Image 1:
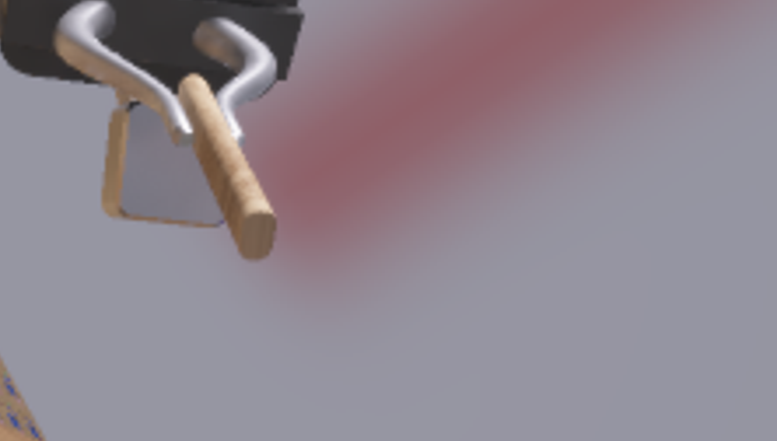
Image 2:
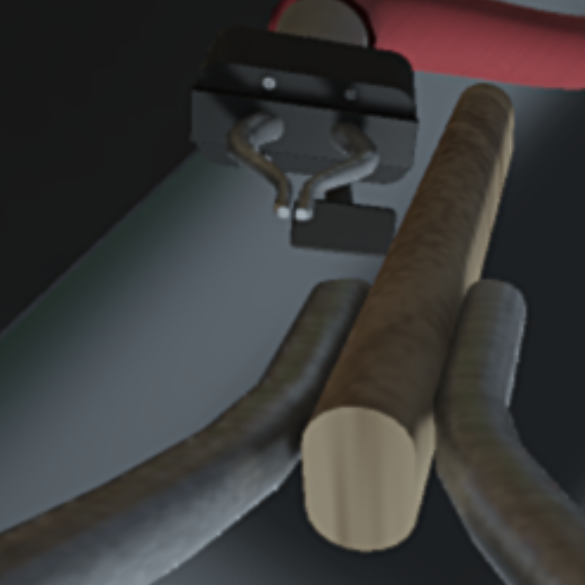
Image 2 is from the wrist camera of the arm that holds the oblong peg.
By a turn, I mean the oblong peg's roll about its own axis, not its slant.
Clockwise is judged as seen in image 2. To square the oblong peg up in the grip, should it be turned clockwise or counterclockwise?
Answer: counterclockwise
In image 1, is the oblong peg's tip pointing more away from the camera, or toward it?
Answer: toward
